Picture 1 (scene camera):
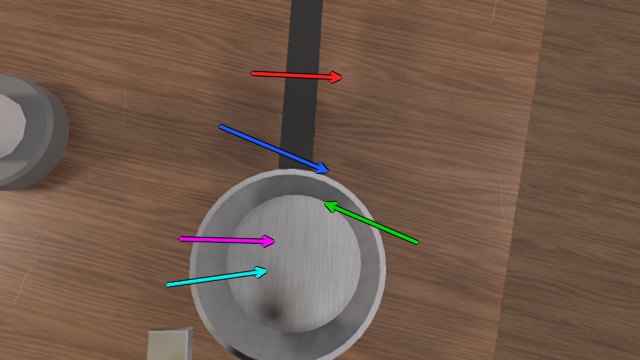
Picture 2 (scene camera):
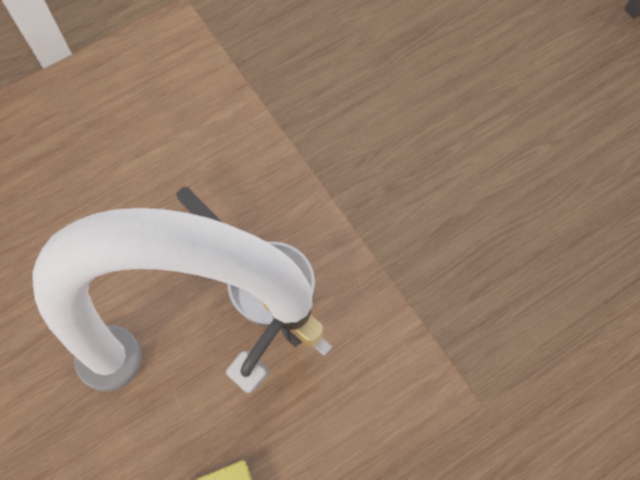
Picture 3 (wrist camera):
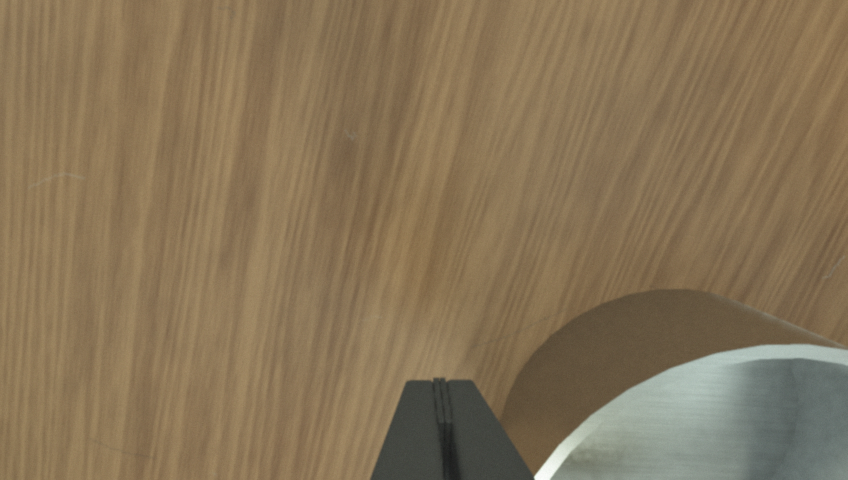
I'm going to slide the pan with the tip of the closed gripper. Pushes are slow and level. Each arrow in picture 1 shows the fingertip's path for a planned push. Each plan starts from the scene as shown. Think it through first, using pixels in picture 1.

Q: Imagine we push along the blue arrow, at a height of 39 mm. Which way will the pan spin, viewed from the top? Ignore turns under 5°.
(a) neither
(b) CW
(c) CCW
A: Center of mass: (293, 244)
Path: (220, 126) to (326, 170)
Looking along the push, its line passes 54 mm left of the center of mass.
Pushing on the left turns it clockwise.
Answer: b

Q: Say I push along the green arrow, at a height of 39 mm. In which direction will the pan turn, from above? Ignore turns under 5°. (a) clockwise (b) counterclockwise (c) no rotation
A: Center of mass: (293, 244)
Path: (416, 242) to (327, 204)
Looking along the push, its line passes 34 mm right of the center of mass.
Pushing on the right turns it counterclockwise.
Answer: b

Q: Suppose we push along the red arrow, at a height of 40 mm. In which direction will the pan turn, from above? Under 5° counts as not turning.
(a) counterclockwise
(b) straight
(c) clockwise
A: Center of mass: (293, 244)
Path: (252, 73) to (339, 77)
Looking along the push, its line passes 117 mm left of the center of mass.
Pushing on the left turns it clockwise.
Answer: c
